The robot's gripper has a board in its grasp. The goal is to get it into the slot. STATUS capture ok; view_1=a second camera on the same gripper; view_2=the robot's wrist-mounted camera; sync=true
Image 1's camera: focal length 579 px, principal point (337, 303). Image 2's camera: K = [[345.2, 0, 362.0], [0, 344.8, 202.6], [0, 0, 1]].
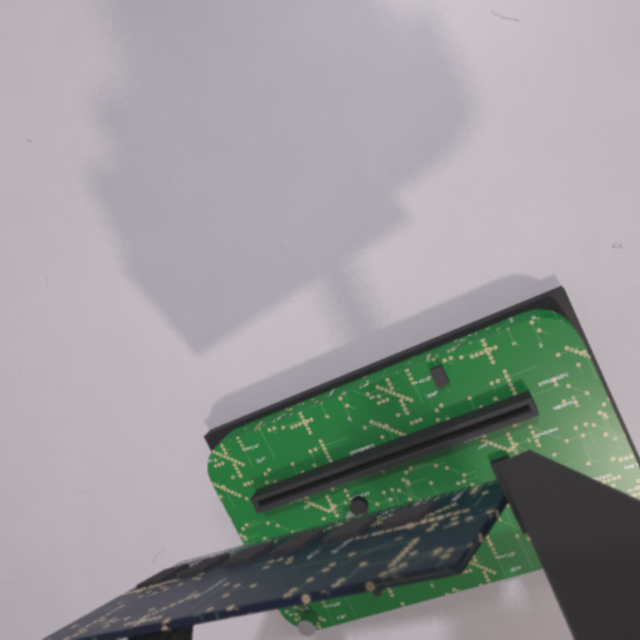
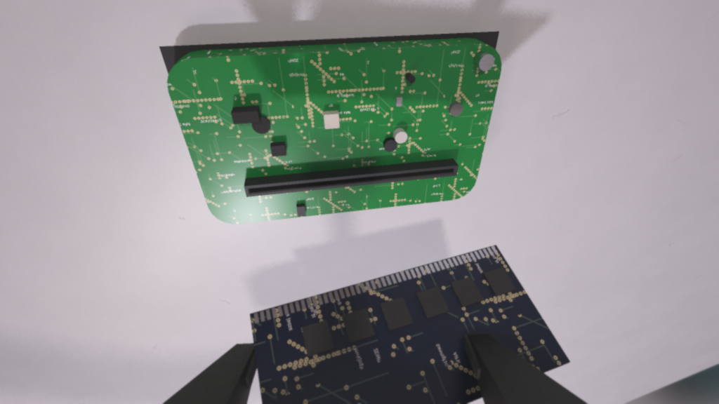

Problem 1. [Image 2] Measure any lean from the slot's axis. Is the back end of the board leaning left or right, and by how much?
Right, 5°
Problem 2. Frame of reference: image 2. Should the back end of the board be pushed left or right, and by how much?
Left, 5°
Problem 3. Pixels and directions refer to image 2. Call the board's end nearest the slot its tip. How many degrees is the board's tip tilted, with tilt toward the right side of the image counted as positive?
-5°
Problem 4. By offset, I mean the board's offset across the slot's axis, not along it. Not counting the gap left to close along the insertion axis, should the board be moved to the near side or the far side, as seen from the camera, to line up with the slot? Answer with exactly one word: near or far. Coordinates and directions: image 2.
near
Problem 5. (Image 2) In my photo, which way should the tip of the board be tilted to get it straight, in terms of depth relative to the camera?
Away from the camera
